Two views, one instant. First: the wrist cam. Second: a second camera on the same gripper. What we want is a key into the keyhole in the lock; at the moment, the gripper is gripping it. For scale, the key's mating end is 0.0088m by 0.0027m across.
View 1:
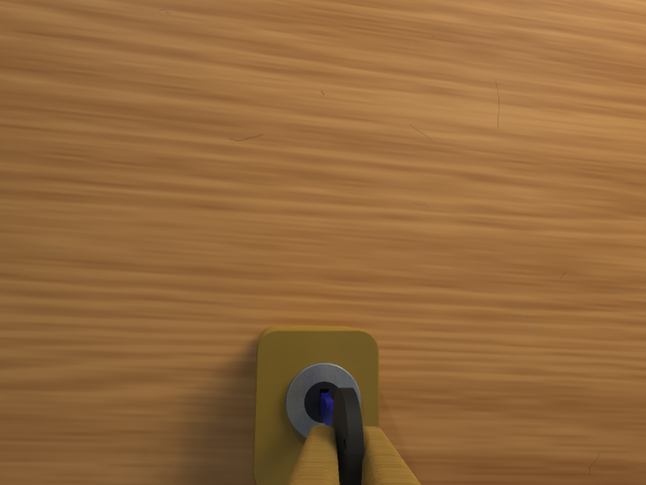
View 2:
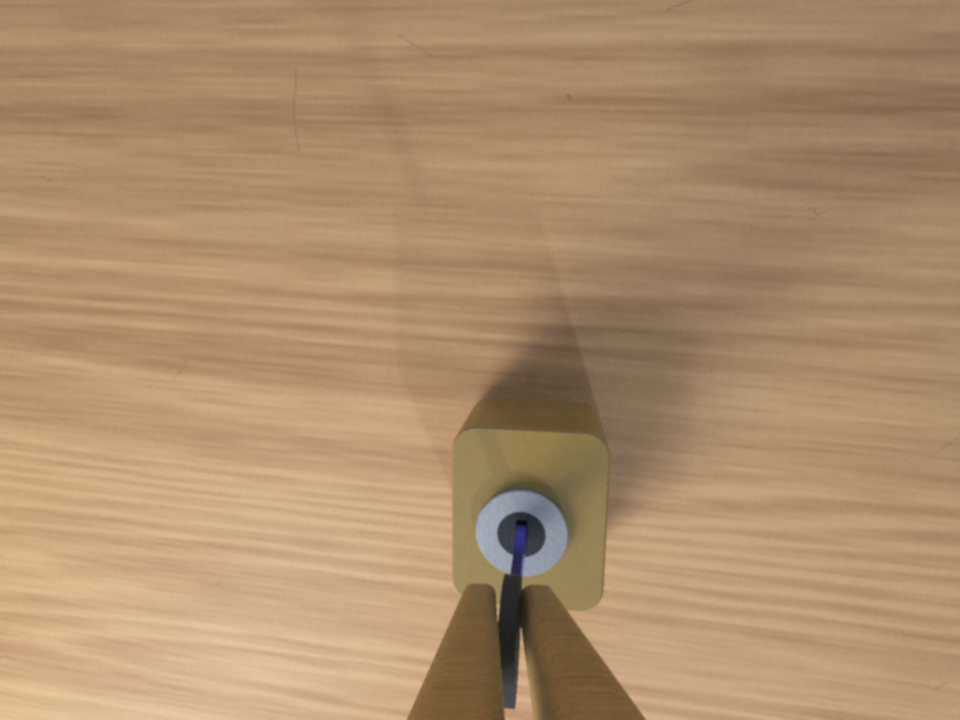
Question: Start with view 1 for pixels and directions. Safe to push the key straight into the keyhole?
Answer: Yes. It's lined up and straight, so push it straight in.
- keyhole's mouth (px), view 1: (324, 402)
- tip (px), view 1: (323, 402)
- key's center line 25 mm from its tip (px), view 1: (334, 418)
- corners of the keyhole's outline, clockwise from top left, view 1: (319, 388), (328, 388), (328, 415), (319, 415)
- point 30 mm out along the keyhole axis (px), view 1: (337, 422)
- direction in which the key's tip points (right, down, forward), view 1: [-0.13, 0.15, 0.98]
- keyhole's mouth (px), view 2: (521, 534)
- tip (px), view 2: (521, 534)
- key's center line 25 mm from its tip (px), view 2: (516, 581)
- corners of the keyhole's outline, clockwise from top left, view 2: (516, 519), (527, 520), (526, 549), (515, 548)
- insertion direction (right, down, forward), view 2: [0.14, -0.16, 0.98]
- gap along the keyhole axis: 0.02 cm
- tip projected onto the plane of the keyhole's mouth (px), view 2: (521, 534)
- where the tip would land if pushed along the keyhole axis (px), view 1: (323, 402)
